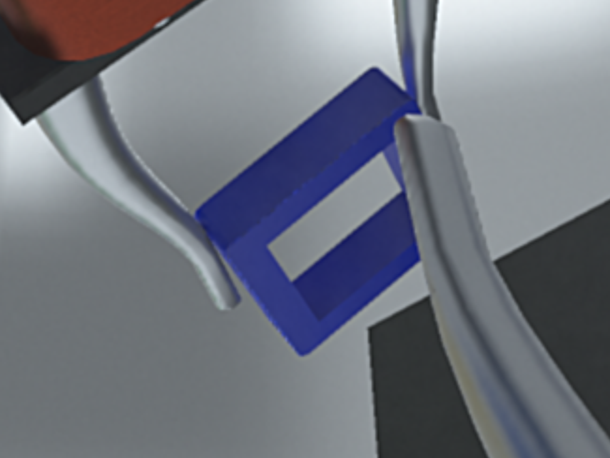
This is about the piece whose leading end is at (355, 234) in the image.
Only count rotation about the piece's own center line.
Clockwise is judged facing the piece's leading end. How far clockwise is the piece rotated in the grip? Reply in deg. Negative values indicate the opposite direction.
-5
